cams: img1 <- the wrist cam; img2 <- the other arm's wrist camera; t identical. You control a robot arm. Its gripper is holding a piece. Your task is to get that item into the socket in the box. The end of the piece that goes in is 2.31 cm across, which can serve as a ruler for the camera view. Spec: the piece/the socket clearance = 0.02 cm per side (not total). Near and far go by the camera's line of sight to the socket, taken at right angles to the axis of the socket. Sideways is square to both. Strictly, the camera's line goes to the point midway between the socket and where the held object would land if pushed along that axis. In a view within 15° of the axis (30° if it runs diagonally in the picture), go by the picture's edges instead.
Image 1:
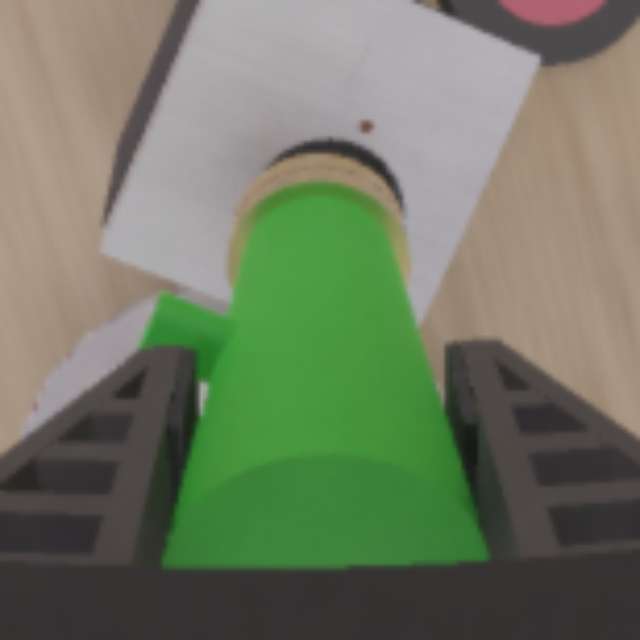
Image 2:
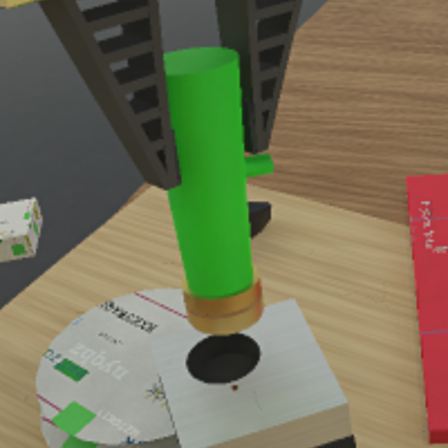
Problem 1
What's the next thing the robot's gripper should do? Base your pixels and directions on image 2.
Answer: Swing the piece's rear end 3° to the left and 8° toward the viewer, pivoting on its tip. Move the piece 3.8 mm to the left. Then push it straight in.
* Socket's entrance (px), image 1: (326, 215)
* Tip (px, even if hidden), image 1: (317, 232)
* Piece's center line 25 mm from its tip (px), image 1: (319, 311)
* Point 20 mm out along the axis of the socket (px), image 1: (345, 254)
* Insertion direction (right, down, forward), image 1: [-0.10, -0.09, 0.99]
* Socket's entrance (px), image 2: (223, 357)
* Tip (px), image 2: (226, 314)
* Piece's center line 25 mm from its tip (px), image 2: (214, 239)
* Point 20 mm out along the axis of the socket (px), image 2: (211, 307)
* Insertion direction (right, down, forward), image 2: [0.03, 0.78, 0.63]
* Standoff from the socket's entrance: 16.2 mm
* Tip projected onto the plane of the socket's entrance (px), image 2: (235, 355)
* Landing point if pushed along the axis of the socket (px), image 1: (304, 203)
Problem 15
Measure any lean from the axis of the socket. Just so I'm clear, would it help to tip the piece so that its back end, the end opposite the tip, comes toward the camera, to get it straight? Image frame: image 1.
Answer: Yes
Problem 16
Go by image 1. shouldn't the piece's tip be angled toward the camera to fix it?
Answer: no
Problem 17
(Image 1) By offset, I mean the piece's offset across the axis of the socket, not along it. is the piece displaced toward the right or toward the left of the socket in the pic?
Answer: toward the left
